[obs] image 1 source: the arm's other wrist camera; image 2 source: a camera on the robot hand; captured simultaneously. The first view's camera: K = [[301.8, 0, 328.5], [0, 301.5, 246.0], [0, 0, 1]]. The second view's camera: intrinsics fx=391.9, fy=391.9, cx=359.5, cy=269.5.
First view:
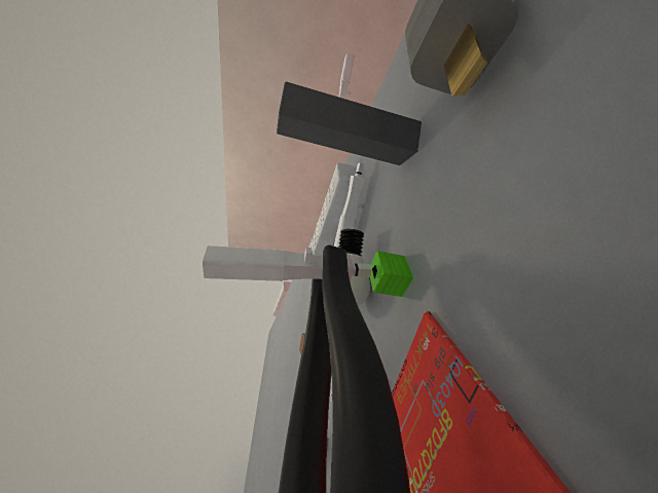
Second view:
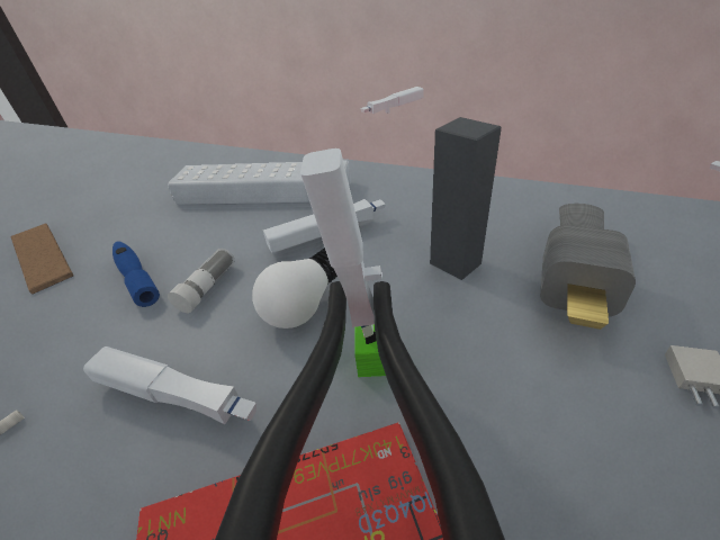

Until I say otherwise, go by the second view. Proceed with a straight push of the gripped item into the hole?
Not yet. Tilt the gripped item's tail end 6 degrees right and 4 degrees away from the camera, pivoting on its tip. Shift the gripped item 1 mm right and 2 mm toward the camera. Then push it straight in.
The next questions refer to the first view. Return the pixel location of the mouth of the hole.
x=374, y=271
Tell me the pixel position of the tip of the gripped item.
x=370, y=269
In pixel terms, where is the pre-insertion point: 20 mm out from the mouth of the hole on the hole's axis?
x=337, y=264
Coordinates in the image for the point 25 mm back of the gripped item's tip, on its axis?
x=322, y=267
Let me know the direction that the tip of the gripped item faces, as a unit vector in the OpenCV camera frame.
[0.98, 0.06, 0.19]
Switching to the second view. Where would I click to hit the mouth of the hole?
x=371, y=336
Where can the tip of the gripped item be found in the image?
x=368, y=330
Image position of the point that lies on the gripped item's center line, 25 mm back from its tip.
x=357, y=290
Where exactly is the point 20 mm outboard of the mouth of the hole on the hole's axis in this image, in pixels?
x=367, y=302
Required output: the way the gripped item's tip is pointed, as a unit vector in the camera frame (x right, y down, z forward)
[0.19, 0.71, 0.68]
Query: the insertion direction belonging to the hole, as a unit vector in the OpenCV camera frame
[0.08, 0.77, 0.64]
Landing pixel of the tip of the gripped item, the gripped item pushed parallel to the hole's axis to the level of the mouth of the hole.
x=369, y=334
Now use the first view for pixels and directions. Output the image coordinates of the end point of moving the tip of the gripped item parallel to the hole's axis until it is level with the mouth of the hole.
x=373, y=270
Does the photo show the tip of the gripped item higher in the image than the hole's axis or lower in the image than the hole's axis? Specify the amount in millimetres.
0 mm
